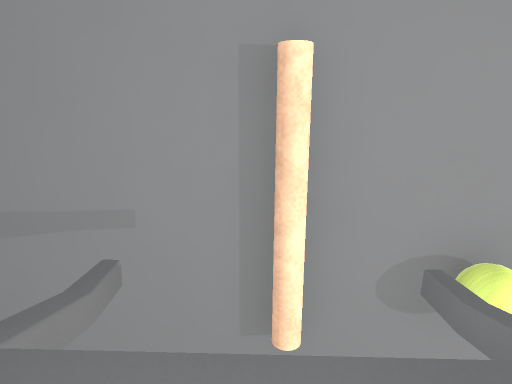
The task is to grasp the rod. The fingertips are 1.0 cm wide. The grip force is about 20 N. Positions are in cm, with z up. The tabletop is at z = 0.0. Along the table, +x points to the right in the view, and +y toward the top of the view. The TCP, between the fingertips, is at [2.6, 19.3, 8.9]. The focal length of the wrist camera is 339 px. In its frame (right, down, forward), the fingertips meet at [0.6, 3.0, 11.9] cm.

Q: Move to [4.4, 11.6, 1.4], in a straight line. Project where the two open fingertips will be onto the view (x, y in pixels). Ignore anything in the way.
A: [208, 330] and [377, 335]

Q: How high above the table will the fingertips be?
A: 1.4 cm

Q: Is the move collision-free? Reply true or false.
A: true
